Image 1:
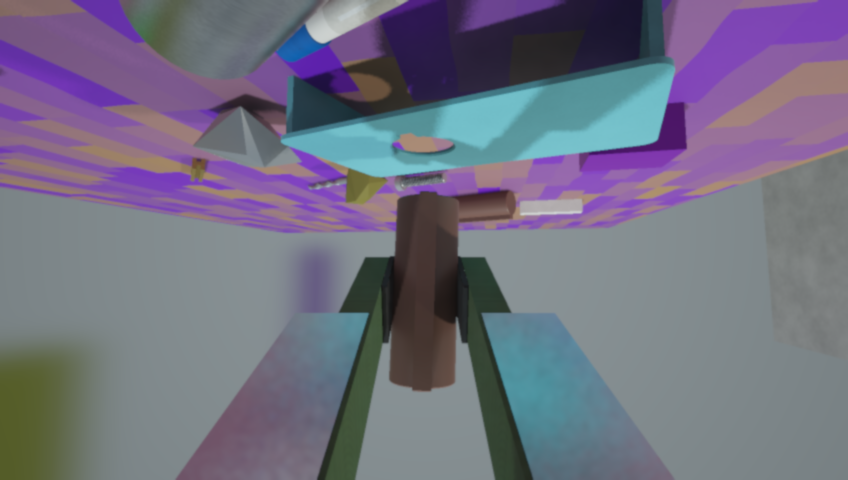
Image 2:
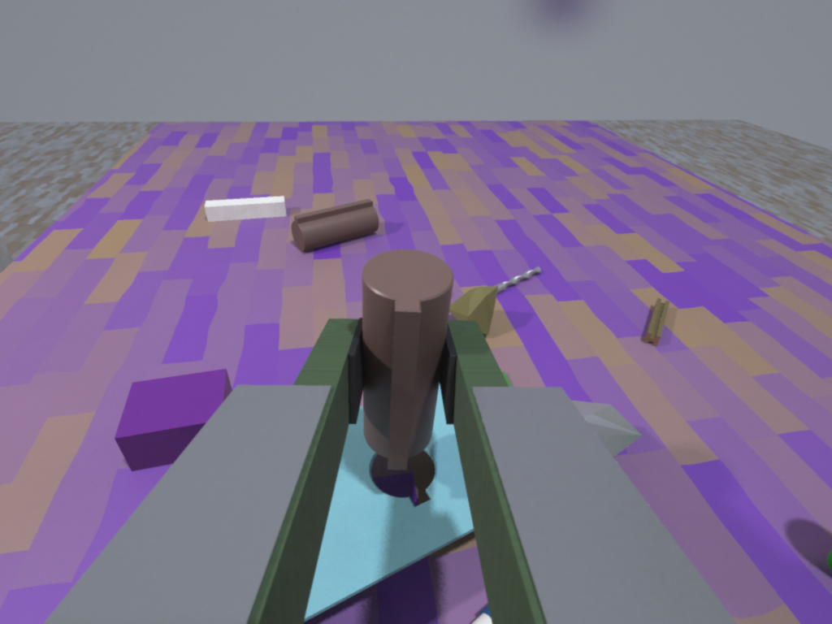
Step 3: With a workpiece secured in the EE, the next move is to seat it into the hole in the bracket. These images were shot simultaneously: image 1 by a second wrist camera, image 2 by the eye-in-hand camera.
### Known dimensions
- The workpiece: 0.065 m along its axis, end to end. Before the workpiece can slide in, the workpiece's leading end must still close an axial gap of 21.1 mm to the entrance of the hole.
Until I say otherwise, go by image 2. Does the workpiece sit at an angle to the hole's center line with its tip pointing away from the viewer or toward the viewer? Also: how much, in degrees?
away, 3 deg

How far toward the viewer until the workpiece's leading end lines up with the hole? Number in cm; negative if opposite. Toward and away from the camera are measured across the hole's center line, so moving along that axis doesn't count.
-0.03

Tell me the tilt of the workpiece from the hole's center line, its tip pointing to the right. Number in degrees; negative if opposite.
-2

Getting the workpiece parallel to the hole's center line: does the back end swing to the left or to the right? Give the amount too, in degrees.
left, 2 deg

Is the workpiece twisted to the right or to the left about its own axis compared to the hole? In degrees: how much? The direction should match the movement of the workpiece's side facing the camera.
left, 27 deg

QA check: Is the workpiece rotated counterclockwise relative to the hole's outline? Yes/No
No
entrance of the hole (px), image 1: (422, 147)
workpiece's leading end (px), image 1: (428, 201)
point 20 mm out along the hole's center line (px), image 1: (422, 198)
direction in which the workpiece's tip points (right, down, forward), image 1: [0.03, -0.99, 0.15]
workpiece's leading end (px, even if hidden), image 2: (398, 430)
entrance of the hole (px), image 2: (403, 467)
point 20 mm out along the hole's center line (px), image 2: (404, 431)
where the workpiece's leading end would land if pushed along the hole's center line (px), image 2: (397, 468)
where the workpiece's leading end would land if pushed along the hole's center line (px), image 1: (428, 147)
